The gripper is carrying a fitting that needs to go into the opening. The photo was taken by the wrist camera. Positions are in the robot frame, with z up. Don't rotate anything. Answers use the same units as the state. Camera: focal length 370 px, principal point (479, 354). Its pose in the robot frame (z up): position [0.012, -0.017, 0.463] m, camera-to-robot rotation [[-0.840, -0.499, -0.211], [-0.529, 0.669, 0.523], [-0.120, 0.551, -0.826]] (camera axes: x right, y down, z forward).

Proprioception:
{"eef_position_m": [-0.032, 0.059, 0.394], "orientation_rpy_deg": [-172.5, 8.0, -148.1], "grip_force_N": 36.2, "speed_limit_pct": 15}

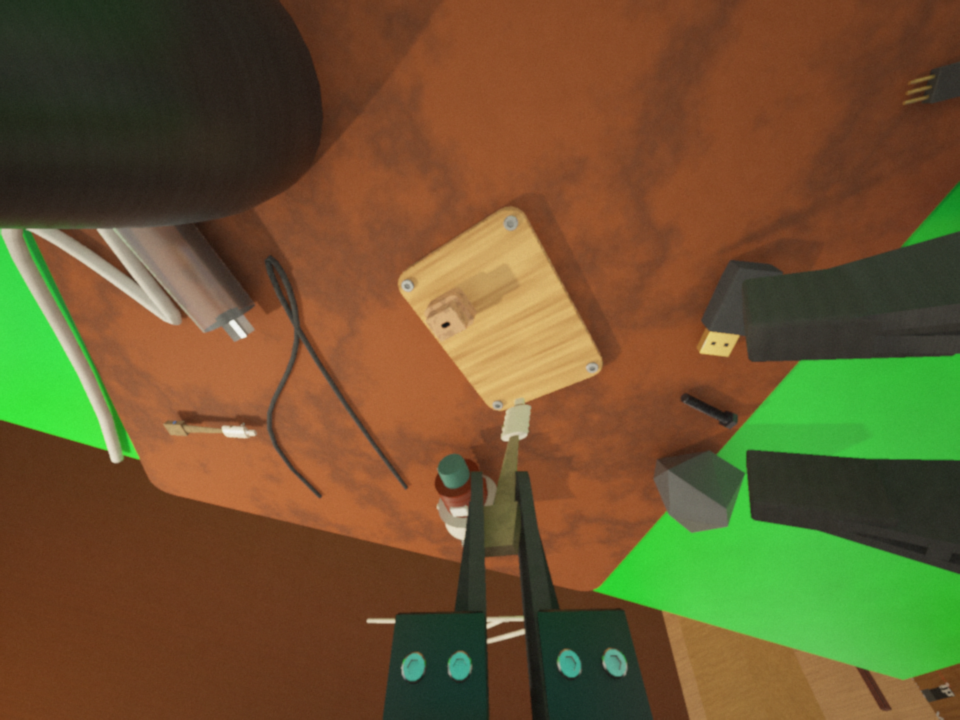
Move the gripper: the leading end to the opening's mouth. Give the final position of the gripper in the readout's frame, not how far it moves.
[0.003, 0.063, 0.368]
